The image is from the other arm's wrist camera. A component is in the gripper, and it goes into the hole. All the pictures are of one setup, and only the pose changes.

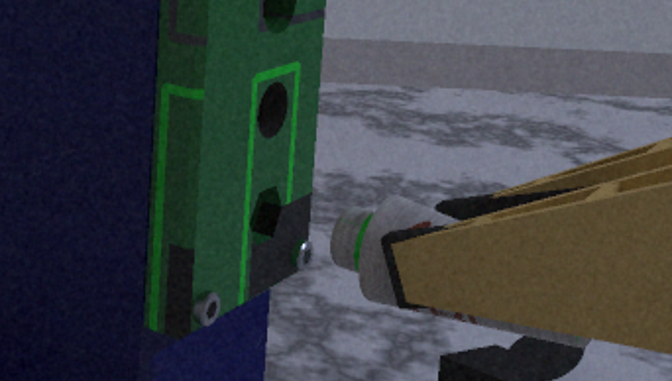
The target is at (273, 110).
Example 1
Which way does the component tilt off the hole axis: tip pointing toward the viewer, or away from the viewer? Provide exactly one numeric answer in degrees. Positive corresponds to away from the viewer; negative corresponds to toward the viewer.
2
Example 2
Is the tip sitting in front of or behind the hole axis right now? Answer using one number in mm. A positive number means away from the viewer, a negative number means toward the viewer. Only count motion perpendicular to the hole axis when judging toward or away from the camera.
-7
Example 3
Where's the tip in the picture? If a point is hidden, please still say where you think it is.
(345, 235)

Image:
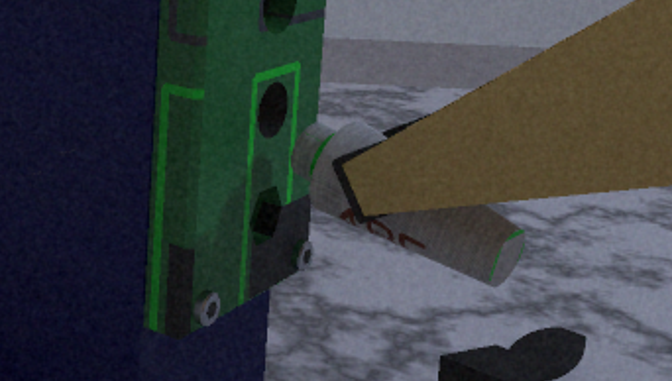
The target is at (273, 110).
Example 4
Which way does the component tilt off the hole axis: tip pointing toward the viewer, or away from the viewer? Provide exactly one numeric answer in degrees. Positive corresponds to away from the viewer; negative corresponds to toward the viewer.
2
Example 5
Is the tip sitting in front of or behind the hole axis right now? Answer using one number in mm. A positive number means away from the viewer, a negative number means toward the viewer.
2
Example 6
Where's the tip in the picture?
(307, 147)

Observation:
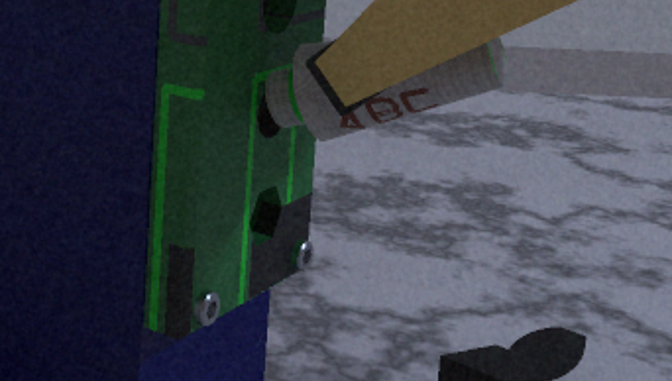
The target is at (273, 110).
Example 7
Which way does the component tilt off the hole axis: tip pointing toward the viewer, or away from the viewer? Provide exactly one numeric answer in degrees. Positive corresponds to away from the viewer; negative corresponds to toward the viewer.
-2
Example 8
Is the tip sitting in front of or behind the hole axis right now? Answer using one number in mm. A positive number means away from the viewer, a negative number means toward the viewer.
-3
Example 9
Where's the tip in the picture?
(277, 99)

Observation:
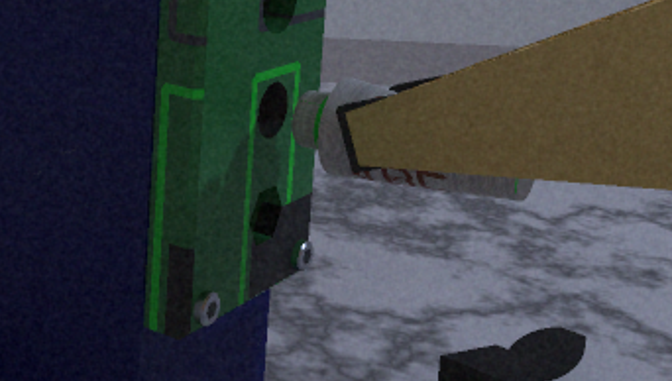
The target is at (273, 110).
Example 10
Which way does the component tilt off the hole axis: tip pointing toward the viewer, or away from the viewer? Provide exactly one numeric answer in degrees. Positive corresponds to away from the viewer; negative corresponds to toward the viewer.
0
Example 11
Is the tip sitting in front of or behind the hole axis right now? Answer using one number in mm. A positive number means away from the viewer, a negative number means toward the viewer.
0
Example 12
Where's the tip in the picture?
(305, 117)

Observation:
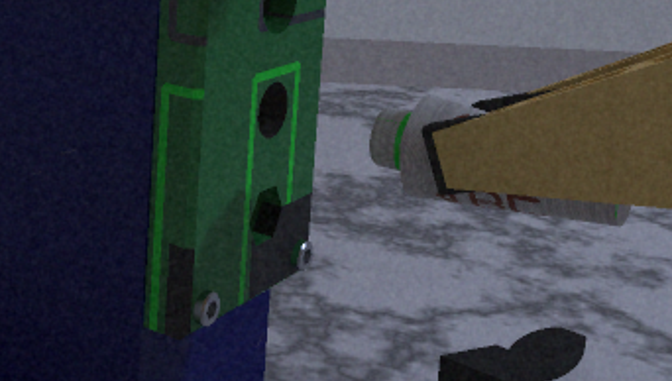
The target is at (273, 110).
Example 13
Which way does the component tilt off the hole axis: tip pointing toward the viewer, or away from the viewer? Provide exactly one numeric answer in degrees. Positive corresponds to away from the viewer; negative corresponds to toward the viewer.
0
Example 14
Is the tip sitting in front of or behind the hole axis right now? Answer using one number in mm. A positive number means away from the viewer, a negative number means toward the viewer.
0
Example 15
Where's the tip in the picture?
(382, 135)

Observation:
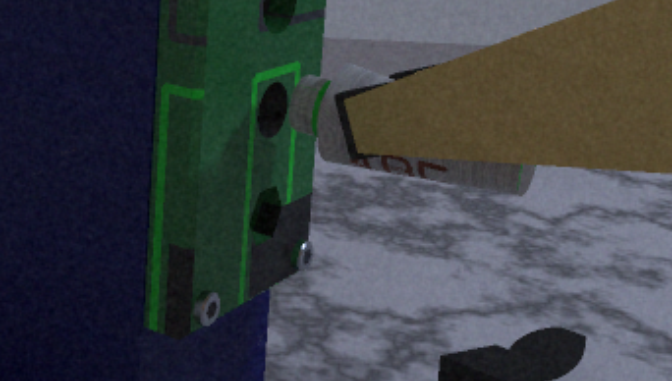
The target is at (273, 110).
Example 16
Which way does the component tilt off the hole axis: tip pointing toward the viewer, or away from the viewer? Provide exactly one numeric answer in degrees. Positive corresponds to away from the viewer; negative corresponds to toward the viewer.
-4
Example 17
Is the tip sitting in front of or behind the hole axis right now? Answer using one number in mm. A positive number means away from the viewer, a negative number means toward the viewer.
-4
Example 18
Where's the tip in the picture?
(301, 102)

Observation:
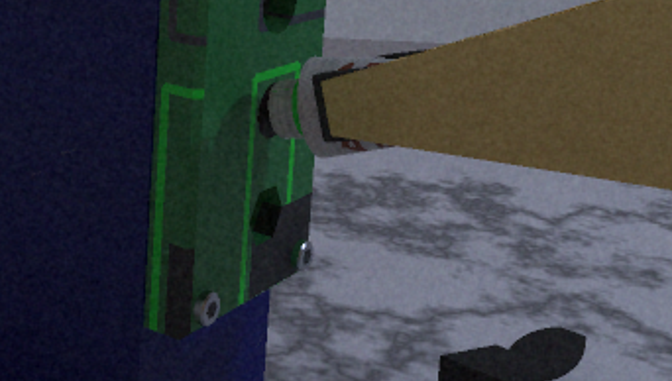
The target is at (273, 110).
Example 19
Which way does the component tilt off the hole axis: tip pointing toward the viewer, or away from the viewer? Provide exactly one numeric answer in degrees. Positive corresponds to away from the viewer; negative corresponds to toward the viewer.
-2
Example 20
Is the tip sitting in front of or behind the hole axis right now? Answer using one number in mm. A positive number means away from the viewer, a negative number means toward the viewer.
-8
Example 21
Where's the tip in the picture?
(281, 109)

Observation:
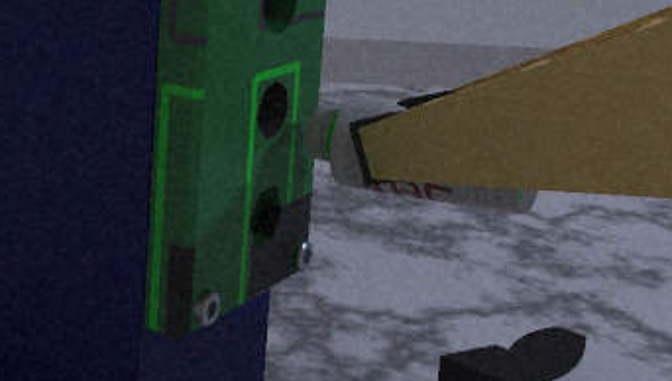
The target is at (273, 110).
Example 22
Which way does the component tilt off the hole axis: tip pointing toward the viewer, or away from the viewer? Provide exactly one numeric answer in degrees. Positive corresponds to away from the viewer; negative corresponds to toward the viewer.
1
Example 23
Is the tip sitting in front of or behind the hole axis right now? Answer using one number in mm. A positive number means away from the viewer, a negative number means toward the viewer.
11
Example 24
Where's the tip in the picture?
(318, 130)
